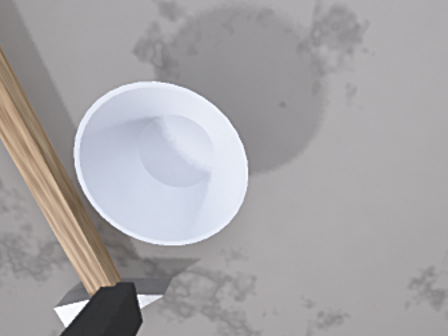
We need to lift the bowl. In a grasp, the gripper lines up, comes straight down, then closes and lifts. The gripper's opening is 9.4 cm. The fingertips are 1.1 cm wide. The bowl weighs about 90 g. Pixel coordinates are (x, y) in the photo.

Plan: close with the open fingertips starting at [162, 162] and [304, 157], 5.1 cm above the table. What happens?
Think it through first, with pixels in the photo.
Way in: clear.
Between the pads: nothing. They close 0.8 cm short of it.
Answer: The fingers miss it, and close on air.
